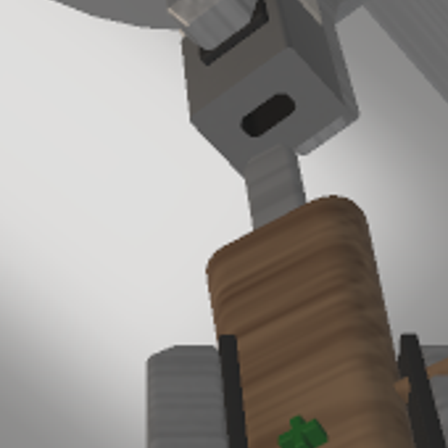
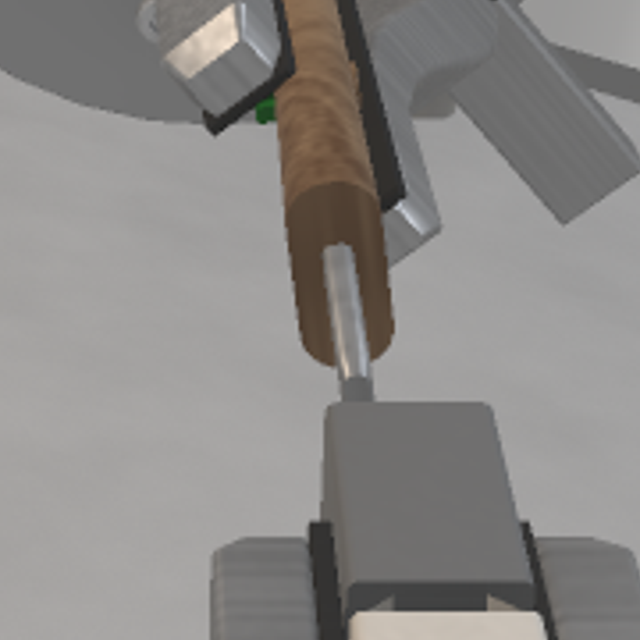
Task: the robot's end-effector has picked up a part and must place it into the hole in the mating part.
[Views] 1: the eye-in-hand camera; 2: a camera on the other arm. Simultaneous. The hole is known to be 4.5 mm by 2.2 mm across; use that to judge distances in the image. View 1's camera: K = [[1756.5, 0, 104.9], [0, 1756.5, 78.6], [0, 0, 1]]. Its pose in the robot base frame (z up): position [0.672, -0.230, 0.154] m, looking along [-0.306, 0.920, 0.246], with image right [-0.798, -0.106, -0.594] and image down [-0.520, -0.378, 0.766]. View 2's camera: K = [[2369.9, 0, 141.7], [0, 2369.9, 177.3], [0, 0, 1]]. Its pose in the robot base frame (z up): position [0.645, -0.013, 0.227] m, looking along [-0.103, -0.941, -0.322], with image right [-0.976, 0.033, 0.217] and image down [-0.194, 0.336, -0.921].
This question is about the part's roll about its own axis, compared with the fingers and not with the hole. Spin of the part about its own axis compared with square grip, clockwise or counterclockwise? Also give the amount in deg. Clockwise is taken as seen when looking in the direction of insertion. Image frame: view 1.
counterclockwise, 32°
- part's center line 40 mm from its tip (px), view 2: [307, 51]
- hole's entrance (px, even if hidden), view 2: [403, 493]
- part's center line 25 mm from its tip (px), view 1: [310, 376]
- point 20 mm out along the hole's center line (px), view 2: [366, 271]
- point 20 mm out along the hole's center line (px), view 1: [297, 267]

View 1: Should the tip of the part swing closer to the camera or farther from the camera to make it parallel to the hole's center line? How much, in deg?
0°

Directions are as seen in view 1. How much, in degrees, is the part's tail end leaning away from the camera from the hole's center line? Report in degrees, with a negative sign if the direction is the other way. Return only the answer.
0
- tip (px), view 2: [358, 400]

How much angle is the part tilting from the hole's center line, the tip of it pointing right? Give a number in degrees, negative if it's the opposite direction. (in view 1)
0
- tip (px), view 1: [268, 156]

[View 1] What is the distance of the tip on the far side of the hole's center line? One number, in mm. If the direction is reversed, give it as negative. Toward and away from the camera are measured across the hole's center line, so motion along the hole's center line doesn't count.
-1.3

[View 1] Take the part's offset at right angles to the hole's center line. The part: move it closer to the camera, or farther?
Farther
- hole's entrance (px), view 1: [268, 115]
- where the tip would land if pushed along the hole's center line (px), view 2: [372, 496]
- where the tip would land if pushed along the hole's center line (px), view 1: [258, 101]

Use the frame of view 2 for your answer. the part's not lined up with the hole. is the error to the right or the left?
to the left

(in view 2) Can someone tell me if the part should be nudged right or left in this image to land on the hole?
It should be nudged right.
